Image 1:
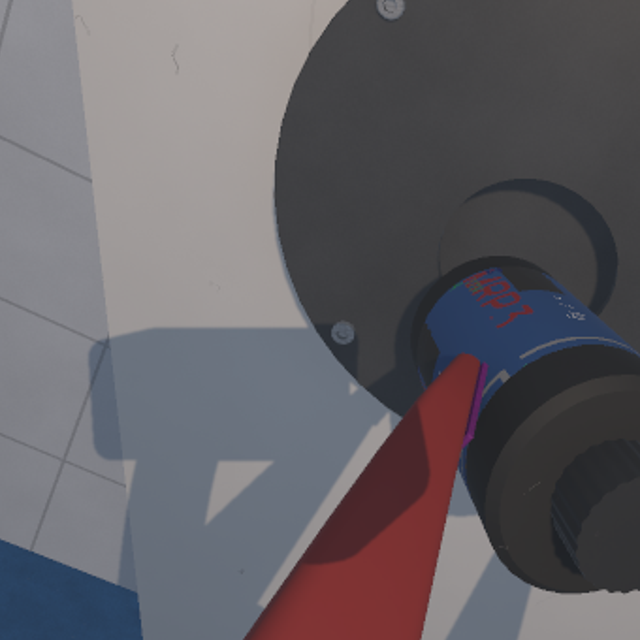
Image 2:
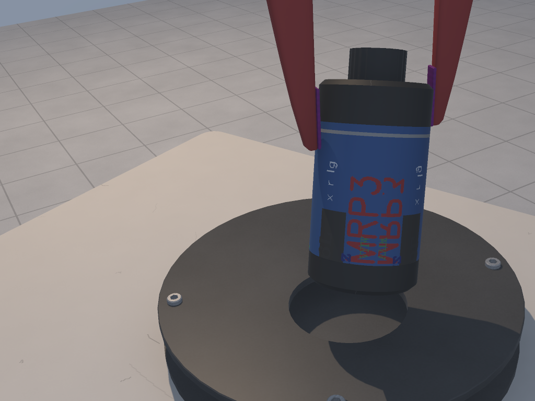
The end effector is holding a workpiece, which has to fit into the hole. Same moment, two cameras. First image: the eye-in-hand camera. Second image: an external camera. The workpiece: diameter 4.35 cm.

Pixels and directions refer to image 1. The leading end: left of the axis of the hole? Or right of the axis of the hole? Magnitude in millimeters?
6.4 mm left
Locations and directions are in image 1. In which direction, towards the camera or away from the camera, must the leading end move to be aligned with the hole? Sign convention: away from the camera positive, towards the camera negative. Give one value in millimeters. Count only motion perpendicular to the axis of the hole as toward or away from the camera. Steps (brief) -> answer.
Image 1: leading end at (491, 332), hole at (527, 266)
Image 2: leading end at (361, 280), hole at (347, 302)
Let g be the gap along the axis, d the offset away from image 1's camera, and s the offset to the right in image 1
s ≈ -6.4 mm
In image 1 it looks 18.8 mm out along the axis: 0.38 g + 0.92 d + 0.04 s = 18.8
In image 2 it looks 8.8 mm out along the axis: 0.79 g - 0.37 d + 0.5 s = 8.8
Solving: g = 20.9 mm, d = 12.1 mm
Answer: -12.1
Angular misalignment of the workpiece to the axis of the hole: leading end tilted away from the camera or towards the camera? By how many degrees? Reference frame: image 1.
9 deg away
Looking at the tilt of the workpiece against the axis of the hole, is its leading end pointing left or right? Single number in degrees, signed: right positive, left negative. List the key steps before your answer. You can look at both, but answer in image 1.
Leading end at (491, 332)
50 mm back along its center line: (554, 418)
If it were straight, that would be at (466, 444)
The difference has a component of 81.1 px right
At about 4.85 px/mm, that's 81.1 / 4.85 = 16.7 mm
Its rear end leans asin(16.7 / 50) = 20° that way, so its leading end points left
Answer: -20
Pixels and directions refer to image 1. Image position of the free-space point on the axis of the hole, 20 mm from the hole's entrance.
(523, 295)
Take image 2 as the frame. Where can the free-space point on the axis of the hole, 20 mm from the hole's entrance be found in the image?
(346, 265)
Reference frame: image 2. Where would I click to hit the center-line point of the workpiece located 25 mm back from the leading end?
(365, 219)
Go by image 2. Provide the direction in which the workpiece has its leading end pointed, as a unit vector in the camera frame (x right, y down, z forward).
[-0.05, 0.99, 0.15]
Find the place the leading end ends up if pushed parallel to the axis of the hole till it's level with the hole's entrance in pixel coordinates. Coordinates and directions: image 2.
(361, 321)
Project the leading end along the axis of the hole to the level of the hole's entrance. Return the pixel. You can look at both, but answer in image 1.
(498, 299)
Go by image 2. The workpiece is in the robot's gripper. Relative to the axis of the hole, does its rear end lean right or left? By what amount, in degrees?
4 deg right
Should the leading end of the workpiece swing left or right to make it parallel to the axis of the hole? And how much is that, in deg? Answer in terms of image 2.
4 deg right
